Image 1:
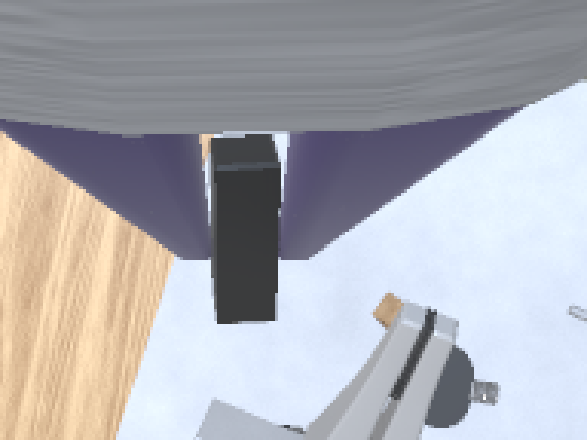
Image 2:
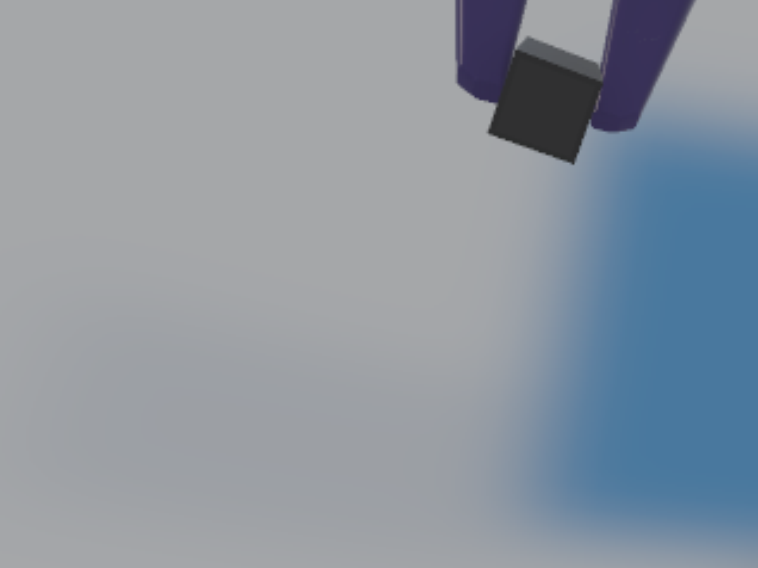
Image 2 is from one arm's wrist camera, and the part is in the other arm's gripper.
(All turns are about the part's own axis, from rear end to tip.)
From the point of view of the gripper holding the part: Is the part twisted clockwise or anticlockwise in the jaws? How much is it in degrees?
anticlockwise, 6.2°
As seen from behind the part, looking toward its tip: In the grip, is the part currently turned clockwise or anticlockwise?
anticlockwise
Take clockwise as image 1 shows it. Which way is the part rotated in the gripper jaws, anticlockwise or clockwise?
anticlockwise
